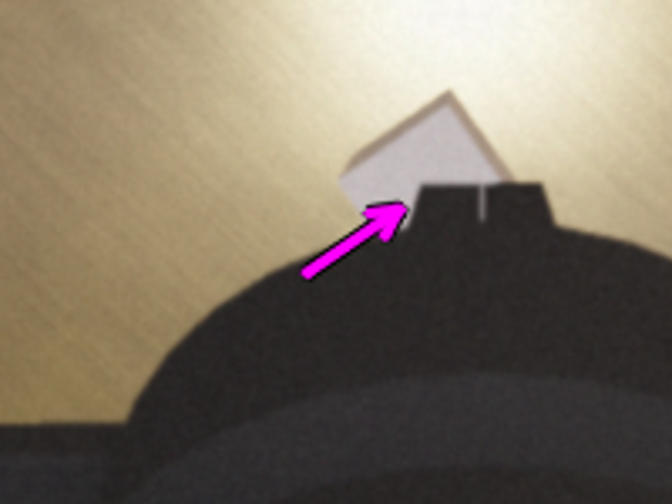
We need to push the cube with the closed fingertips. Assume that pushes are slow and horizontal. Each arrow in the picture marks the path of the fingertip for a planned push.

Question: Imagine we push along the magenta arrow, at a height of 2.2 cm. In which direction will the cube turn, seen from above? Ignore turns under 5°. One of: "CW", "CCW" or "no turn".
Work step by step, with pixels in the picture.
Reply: The push goes from [306, 273] to [399, 209].
In the picture, it goes mostly right.
The center of mass is at [433, 182]. Projected to the push's height, it's at [432, 188].
The push's line passes through the center of mass.
Pushing right, through the center of mass, slides it with almost no turn.
Answer: no turn
